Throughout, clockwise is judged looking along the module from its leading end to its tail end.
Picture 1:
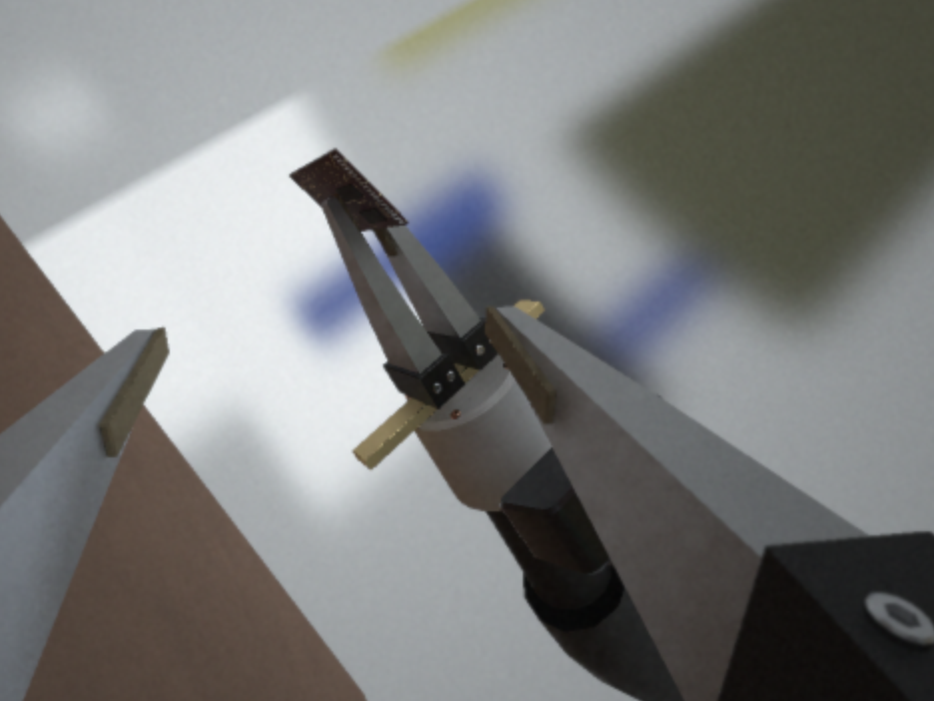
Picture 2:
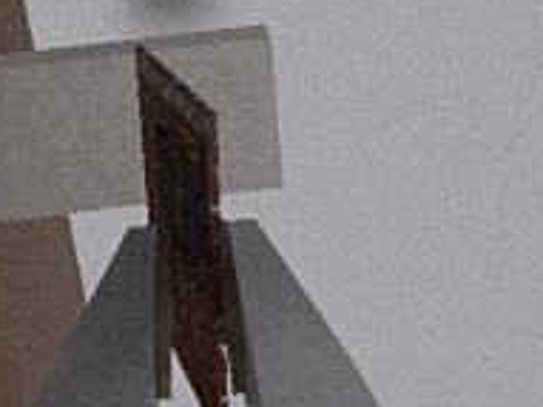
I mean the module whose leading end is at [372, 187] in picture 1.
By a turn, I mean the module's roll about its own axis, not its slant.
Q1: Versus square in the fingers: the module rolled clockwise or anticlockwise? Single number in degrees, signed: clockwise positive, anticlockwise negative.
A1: -16
